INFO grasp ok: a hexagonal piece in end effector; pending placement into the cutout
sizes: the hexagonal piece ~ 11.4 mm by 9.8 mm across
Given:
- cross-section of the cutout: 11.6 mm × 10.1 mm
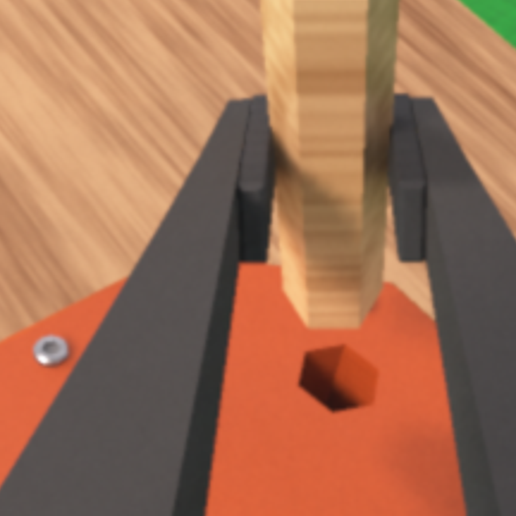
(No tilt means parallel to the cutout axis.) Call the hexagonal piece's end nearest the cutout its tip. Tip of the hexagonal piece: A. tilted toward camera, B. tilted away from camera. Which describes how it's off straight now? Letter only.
B
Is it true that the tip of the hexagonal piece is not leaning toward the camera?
Yes
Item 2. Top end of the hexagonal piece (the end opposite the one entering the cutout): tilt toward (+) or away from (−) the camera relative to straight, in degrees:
18°
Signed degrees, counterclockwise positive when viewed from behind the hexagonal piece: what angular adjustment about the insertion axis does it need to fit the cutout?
+19
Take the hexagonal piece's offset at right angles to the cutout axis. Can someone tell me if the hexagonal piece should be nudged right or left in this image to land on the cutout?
It should be nudged right.
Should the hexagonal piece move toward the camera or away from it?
away
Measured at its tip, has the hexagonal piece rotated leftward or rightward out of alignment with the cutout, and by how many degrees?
Rightward, 7°
